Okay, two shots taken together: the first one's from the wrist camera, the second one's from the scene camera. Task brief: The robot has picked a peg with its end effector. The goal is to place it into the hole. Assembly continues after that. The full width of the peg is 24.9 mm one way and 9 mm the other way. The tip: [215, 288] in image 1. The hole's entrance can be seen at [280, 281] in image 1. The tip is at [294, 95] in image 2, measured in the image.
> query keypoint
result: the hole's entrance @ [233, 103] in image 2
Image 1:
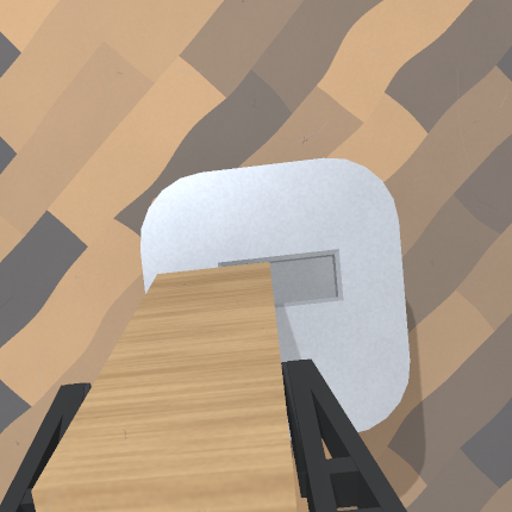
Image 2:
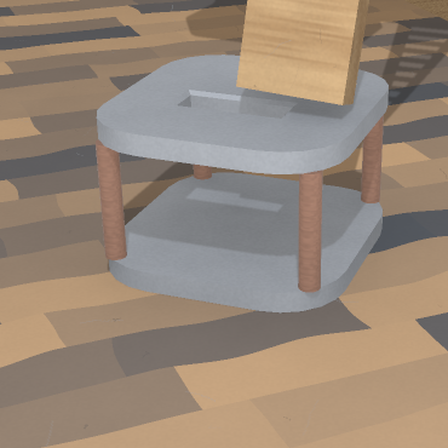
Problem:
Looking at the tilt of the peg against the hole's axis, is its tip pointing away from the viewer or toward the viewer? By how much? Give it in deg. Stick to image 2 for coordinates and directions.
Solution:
Toward, 14 deg
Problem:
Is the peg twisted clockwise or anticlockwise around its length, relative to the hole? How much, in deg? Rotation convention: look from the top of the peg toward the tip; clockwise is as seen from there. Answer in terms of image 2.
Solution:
0 deg
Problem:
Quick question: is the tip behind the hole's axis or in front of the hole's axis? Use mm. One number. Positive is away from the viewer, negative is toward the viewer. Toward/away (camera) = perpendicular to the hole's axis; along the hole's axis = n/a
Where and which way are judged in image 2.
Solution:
-5.0
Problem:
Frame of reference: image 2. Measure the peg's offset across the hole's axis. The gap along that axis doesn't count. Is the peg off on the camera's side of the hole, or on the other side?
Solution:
the camera's side
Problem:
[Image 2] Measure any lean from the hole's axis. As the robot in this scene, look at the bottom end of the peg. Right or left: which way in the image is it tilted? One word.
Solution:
left
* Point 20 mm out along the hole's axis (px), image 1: [286, 272]
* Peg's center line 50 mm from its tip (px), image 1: [201, 353]
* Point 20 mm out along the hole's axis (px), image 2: [231, 16]
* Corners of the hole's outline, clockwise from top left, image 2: [173, 103], [190, 91], [293, 103], [279, 116]
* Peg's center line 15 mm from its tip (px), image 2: [304, 27]
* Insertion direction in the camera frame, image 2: [-0.02, 0.88, 0.47]
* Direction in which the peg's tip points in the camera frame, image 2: [-0.15, 0.96, 0.23]
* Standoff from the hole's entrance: 3.6 mm
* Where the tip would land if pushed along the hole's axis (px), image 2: [294, 110]
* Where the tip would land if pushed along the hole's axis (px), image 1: [215, 289]
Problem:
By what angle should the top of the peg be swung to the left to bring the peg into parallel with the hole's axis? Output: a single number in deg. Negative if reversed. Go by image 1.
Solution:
-1
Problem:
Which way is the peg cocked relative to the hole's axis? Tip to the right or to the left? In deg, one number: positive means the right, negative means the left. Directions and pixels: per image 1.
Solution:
+1
